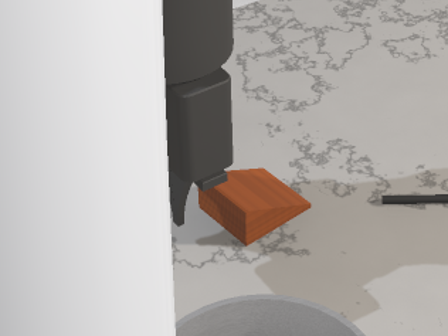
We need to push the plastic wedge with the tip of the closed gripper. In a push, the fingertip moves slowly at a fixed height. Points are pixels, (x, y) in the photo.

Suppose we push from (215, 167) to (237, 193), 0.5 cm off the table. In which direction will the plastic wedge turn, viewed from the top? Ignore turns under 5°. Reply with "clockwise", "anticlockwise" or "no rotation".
no rotation
